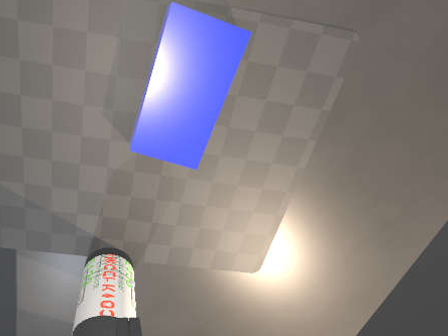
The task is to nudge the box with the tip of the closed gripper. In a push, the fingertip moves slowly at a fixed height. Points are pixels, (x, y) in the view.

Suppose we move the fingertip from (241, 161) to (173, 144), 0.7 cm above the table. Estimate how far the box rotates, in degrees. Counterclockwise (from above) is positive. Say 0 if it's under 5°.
-22

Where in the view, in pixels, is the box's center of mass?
(183, 94)

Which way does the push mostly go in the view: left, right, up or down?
left
